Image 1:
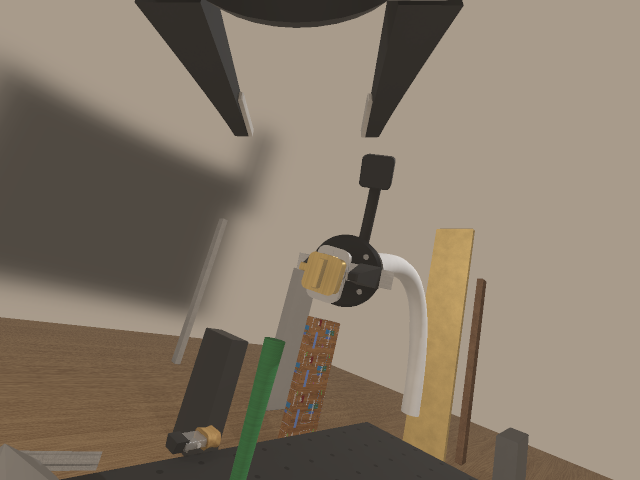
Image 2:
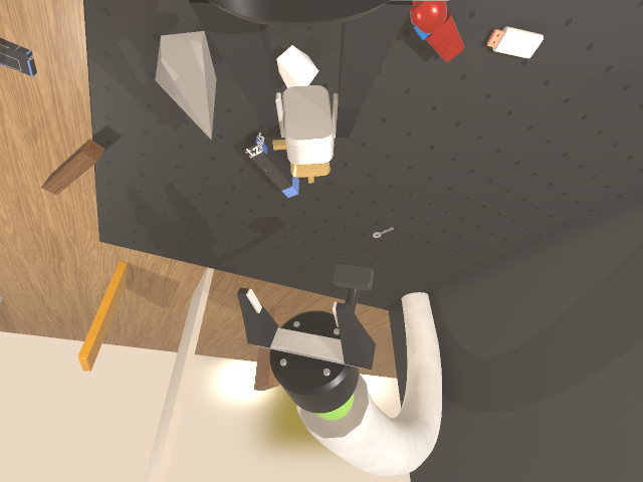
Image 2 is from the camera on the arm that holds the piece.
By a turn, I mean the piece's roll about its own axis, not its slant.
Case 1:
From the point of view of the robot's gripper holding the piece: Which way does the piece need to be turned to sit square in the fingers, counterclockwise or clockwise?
clockwise
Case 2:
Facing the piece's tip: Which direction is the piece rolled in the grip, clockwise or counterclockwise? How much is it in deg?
clockwise, 5.5°
